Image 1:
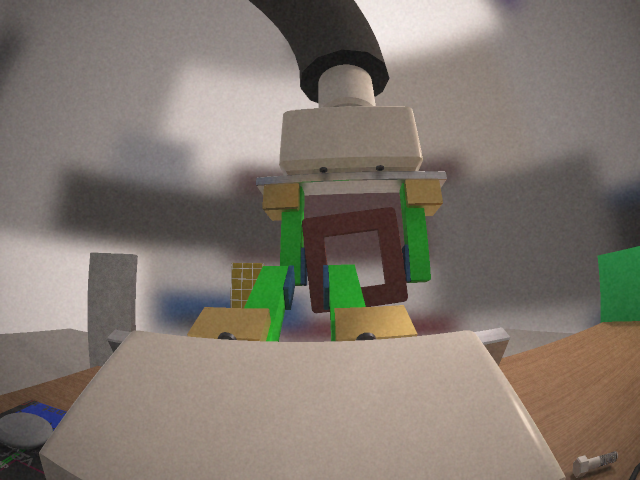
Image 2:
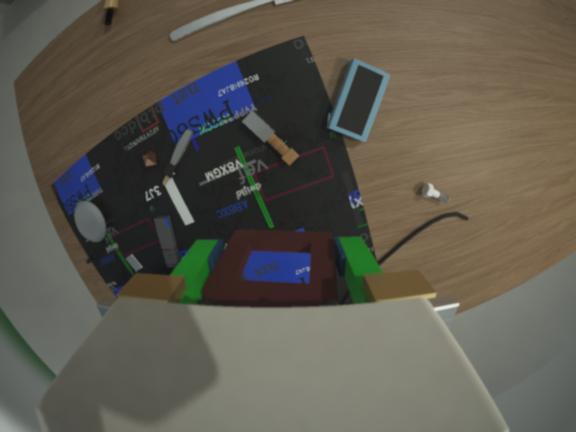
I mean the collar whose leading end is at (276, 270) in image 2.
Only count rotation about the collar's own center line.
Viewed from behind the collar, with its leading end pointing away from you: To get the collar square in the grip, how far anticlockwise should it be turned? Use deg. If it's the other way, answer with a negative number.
6
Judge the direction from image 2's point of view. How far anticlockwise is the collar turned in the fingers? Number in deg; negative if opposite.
-6
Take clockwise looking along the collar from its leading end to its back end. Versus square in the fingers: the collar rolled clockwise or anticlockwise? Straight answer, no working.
anticlockwise
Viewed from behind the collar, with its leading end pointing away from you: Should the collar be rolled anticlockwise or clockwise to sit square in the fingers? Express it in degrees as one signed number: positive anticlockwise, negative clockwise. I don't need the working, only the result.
6
